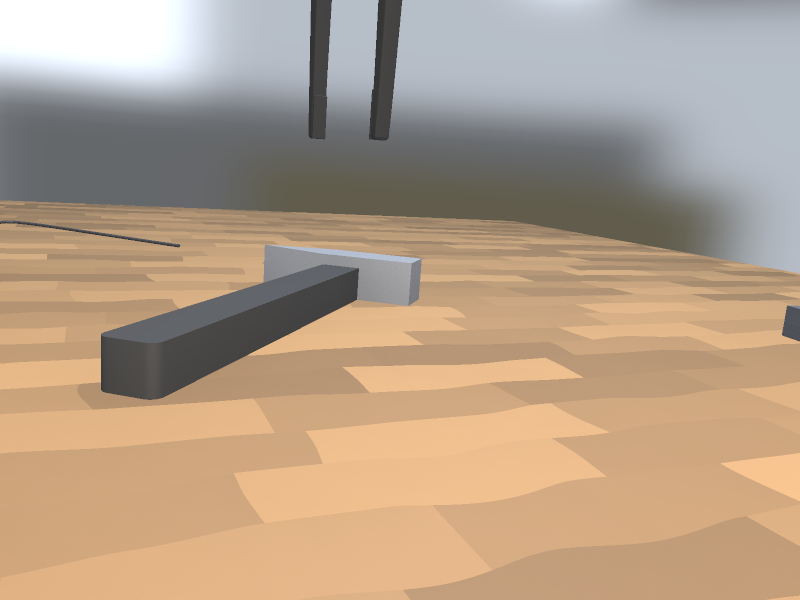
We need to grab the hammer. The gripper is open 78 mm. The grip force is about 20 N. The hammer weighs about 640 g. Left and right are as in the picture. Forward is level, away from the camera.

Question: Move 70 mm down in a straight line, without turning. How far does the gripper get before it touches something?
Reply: All the way
